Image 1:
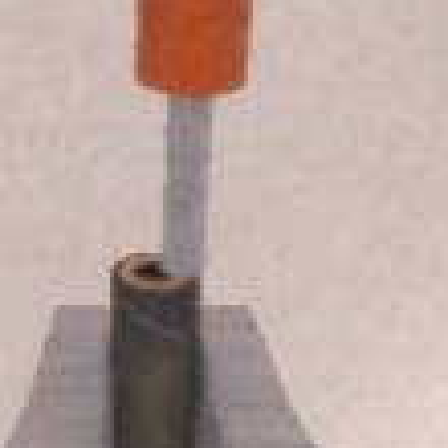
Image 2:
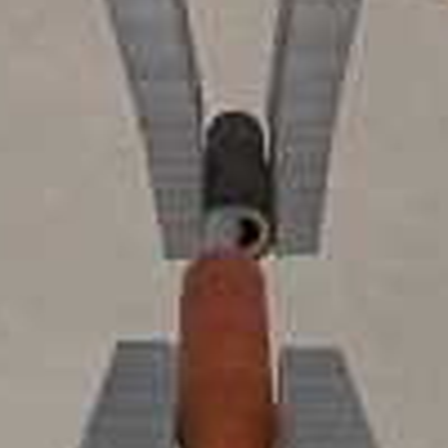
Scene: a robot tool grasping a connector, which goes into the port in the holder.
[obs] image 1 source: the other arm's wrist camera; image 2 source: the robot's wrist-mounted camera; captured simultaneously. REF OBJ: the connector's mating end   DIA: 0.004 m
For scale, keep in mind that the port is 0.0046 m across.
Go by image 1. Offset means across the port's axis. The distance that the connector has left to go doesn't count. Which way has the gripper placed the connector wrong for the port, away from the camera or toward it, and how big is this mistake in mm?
Toward the camera, 1.9 mm.

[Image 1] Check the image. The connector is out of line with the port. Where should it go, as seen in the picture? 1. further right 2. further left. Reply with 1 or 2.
2

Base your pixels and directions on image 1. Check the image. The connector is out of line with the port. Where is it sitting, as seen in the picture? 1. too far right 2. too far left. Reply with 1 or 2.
1

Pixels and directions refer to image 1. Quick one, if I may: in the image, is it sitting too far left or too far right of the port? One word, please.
right
